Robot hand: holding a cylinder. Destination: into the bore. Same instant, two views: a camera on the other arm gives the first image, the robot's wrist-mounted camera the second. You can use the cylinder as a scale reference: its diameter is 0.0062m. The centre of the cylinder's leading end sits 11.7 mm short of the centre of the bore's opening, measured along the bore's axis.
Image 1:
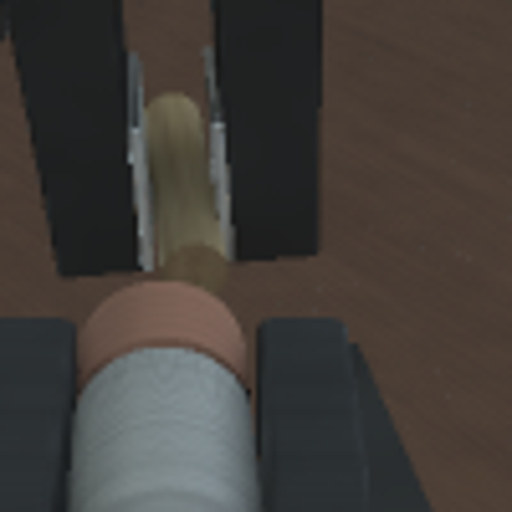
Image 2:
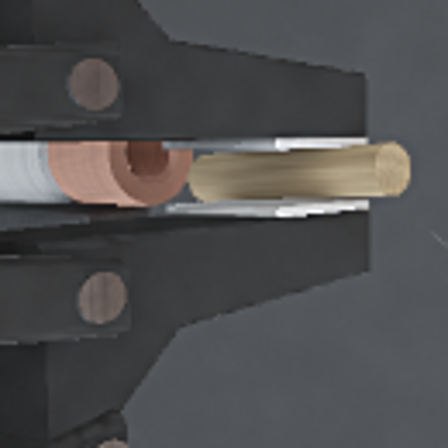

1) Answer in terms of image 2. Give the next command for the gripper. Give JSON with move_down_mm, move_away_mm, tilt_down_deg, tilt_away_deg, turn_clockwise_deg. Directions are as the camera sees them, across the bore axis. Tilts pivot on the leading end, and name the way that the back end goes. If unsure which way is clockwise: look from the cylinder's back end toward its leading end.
{"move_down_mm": -3.4, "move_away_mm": 2.1, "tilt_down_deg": 2, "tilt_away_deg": 7, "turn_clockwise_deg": 0}
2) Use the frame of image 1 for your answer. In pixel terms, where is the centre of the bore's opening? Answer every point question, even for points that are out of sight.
x=161, y=357
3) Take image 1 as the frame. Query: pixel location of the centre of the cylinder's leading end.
x=195, y=272
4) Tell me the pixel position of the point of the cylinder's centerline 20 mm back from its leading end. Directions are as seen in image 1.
x=179, y=170
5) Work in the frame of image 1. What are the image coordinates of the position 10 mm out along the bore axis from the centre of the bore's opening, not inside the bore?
x=160, y=307
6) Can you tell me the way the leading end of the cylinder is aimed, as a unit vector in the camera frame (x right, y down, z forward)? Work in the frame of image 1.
[0.08, 0.37, -0.92]
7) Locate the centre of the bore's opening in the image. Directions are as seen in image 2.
x=152, y=152
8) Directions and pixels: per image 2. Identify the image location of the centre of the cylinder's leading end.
x=208, y=178
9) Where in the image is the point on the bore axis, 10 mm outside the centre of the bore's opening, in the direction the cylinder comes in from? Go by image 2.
x=210, y=152
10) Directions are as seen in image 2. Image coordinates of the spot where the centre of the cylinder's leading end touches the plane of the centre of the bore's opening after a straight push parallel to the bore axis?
x=140, y=177
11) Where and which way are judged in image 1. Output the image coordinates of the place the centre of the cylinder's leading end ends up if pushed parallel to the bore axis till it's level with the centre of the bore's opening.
x=198, y=330
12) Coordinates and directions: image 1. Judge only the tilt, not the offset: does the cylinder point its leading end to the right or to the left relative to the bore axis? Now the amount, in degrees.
3° right
